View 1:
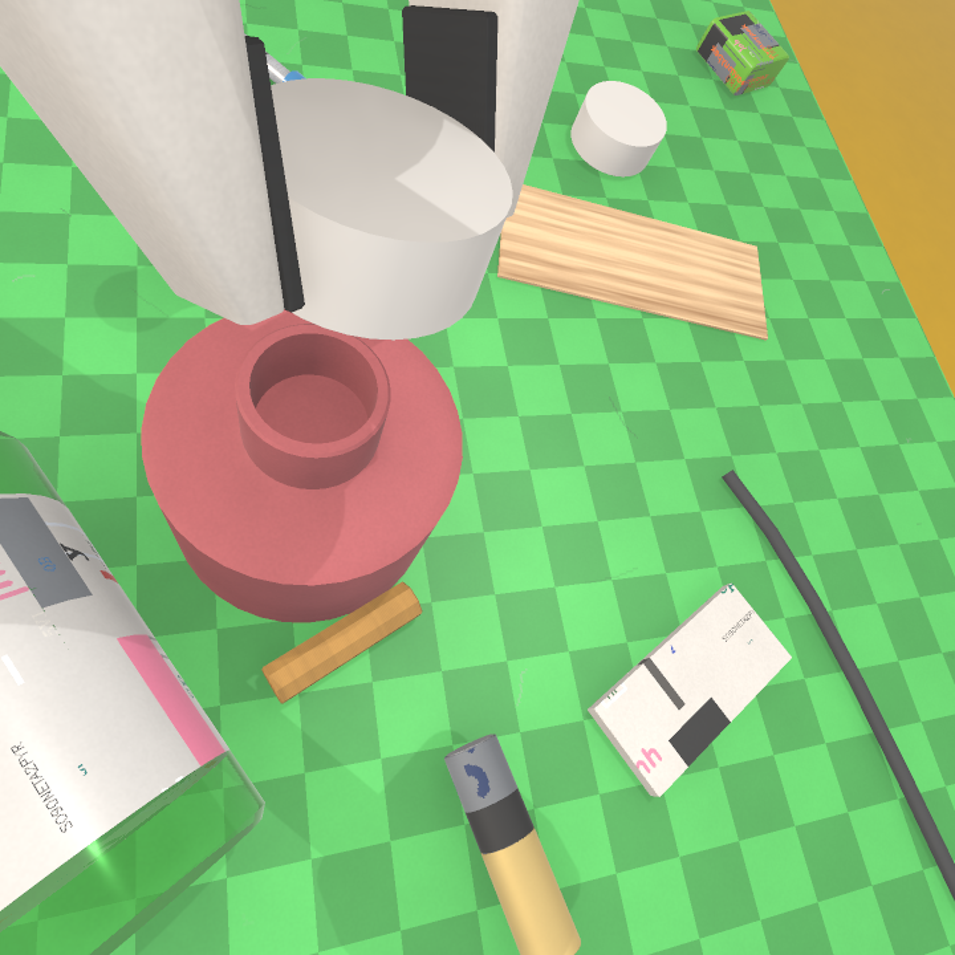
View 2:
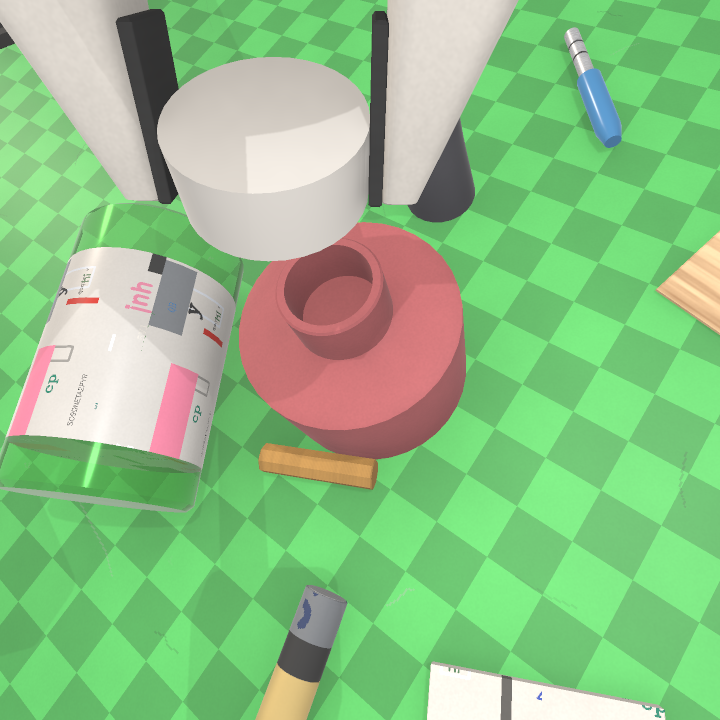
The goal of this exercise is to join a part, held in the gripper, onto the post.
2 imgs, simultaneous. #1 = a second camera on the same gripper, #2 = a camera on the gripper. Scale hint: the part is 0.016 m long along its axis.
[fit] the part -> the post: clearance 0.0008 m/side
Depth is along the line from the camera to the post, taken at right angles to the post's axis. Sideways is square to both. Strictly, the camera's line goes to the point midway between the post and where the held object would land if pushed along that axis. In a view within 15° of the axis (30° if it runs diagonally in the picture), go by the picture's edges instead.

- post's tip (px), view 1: [315, 386]

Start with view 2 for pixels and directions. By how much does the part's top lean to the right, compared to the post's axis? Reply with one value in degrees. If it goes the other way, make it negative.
+14

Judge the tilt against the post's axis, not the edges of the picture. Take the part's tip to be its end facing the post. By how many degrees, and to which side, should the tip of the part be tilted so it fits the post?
14° to the right
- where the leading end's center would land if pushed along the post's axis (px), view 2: [335, 298]
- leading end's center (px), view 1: [361, 254]
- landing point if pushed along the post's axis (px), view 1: [339, 398]
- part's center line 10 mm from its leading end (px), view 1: [374, 192]
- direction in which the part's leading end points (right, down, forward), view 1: [-0.30, 0.58, 0.76]
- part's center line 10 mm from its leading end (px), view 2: [269, 146]
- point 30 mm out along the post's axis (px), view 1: [322, 295]
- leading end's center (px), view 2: [277, 191]

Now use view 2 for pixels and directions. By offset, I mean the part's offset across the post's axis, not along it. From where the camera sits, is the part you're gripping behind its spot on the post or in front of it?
In front

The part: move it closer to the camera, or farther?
Farther
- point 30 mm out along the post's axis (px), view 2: [290, 215]
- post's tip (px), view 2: [327, 283]

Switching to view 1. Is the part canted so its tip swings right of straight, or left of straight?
Left

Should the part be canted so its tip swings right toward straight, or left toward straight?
Right

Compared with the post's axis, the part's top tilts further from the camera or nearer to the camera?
further

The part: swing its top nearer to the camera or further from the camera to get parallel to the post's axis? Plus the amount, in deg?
14° nearer
